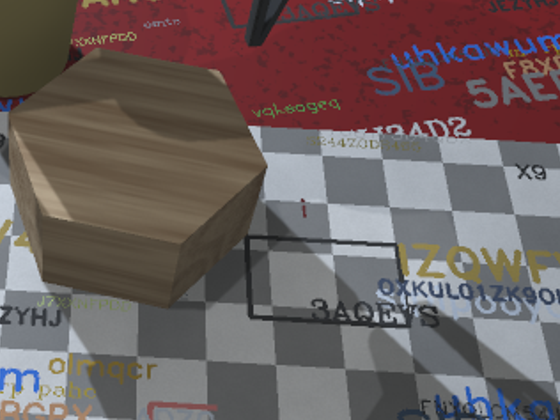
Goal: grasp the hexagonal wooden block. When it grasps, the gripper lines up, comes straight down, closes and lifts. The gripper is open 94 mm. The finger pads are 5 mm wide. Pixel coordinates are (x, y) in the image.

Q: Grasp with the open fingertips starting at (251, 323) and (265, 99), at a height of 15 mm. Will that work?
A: No
